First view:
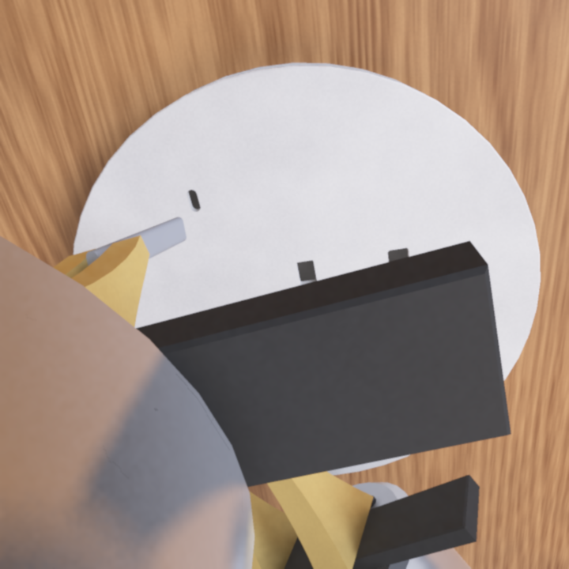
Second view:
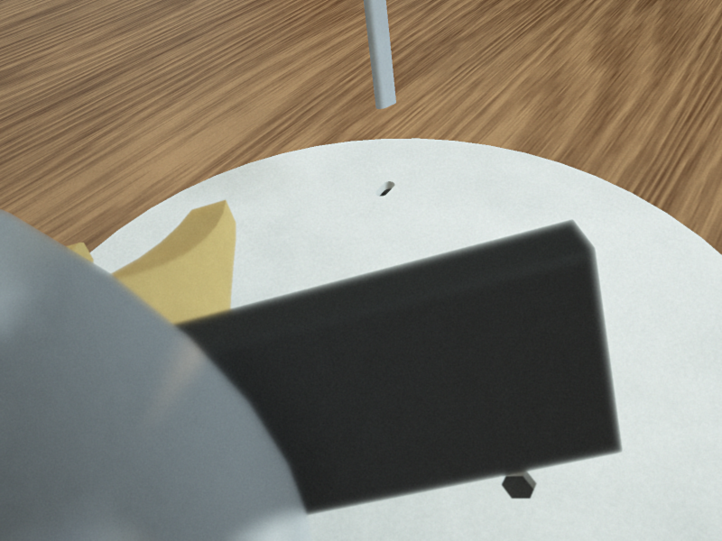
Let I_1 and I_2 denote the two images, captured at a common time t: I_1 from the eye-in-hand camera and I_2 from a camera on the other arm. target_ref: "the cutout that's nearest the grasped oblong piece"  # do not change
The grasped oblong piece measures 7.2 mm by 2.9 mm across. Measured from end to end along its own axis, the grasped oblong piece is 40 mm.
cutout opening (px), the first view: (193, 200)
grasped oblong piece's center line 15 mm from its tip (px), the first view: (153, 241)
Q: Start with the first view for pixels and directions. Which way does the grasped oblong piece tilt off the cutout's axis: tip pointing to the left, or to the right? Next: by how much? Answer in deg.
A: right, 13 degrees
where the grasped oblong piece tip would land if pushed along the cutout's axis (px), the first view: (198, 200)
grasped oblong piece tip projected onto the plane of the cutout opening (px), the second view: (389, 190)
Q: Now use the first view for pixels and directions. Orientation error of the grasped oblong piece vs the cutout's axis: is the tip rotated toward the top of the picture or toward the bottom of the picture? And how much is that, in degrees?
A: down, 9 degrees
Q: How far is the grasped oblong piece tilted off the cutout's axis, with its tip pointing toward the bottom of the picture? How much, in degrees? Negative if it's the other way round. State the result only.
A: +9
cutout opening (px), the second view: (385, 188)
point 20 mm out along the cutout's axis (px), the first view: (180, 221)
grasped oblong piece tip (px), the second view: (386, 105)
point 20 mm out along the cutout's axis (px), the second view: (382, 127)
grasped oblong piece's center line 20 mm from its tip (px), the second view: (377, 21)
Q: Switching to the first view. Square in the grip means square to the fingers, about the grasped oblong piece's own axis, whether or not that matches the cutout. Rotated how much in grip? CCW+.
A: -9°
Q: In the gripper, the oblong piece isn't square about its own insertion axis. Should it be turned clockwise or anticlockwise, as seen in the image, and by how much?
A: anticlockwise, 9°
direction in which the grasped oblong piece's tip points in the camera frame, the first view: [0.25, -0.31, 0.92]
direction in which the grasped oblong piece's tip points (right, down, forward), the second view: [0.13, 0.88, 0.46]
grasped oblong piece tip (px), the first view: (180, 229)
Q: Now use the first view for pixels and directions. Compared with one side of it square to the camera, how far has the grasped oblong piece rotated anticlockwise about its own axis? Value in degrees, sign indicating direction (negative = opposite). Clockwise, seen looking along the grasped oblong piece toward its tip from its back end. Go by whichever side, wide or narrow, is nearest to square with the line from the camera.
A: -16
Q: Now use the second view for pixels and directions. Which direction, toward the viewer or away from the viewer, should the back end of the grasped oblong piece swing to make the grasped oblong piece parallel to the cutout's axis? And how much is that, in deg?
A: toward, 15 degrees
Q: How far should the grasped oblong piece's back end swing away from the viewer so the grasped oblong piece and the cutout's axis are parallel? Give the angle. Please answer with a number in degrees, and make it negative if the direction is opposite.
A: -15
